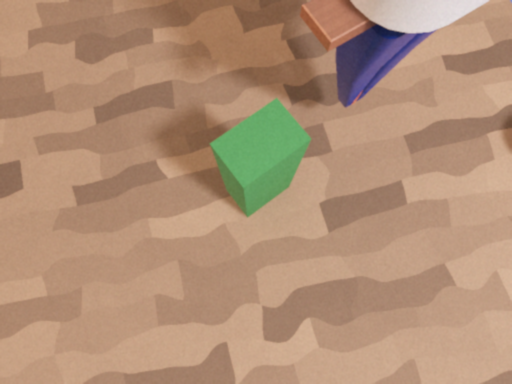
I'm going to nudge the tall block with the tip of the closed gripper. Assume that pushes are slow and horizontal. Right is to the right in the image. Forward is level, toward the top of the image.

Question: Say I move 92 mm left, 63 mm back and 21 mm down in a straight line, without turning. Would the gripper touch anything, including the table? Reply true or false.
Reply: true
